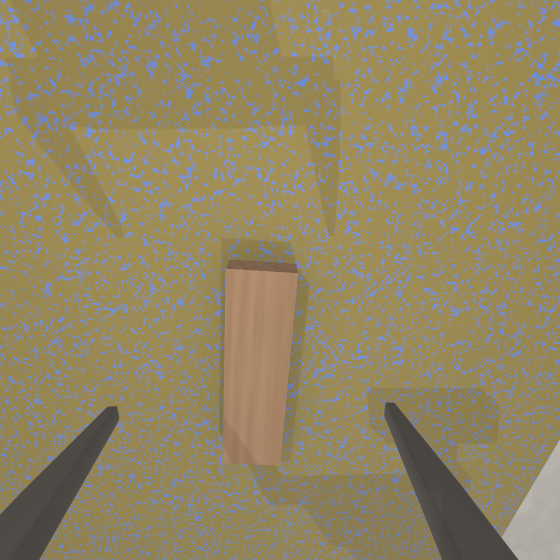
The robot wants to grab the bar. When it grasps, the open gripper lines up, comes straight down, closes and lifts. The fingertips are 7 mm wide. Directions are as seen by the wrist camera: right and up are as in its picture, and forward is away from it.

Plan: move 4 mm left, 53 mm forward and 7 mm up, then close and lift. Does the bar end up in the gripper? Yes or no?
No
